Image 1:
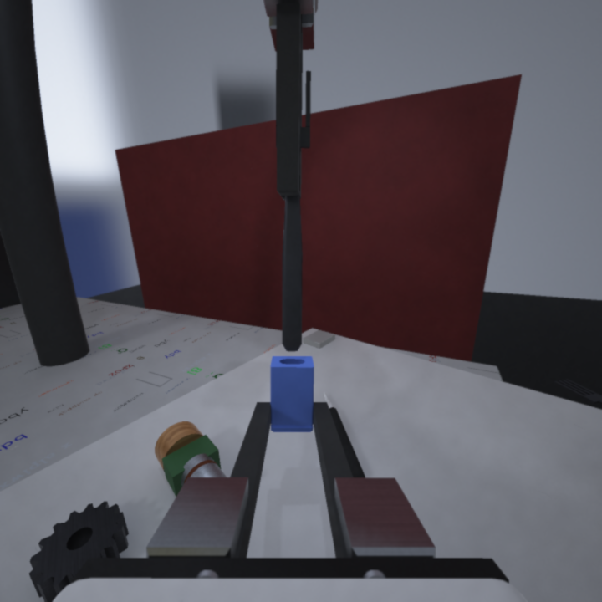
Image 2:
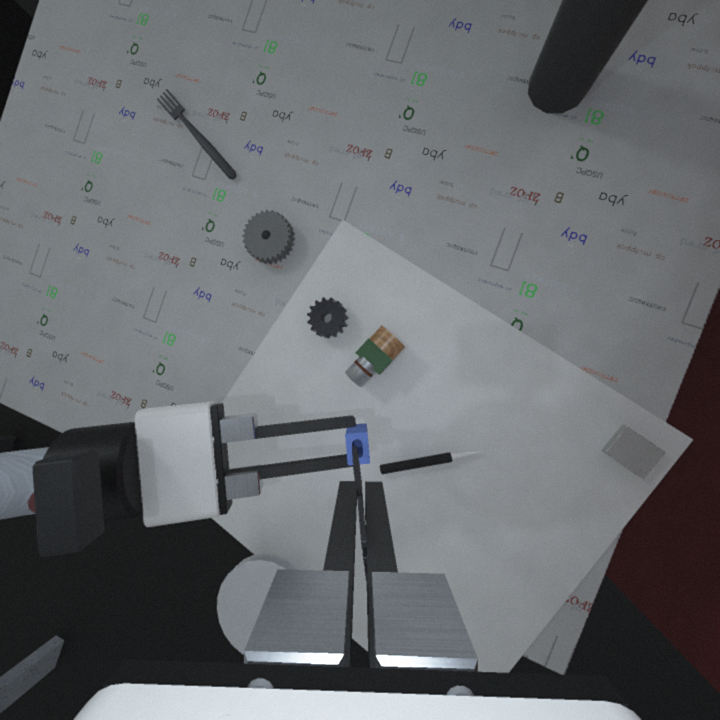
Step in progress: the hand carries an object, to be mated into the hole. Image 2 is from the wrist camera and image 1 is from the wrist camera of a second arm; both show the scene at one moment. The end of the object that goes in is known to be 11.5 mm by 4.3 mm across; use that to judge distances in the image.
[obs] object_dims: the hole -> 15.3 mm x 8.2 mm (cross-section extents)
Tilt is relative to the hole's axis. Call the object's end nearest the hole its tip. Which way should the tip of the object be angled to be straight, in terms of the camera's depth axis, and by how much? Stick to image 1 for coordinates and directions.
Away from the camera, 3°

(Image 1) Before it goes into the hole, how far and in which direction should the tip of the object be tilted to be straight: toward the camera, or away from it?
3° away from the camera

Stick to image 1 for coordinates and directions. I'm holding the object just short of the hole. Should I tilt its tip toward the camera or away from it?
Away from the camera.

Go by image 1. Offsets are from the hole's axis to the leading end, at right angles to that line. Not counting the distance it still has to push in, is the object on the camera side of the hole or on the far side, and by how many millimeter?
On the camera side, 1.9 mm.

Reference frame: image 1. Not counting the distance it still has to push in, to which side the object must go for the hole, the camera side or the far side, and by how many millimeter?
To the far side, 1.9 mm.

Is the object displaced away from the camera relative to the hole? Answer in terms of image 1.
No
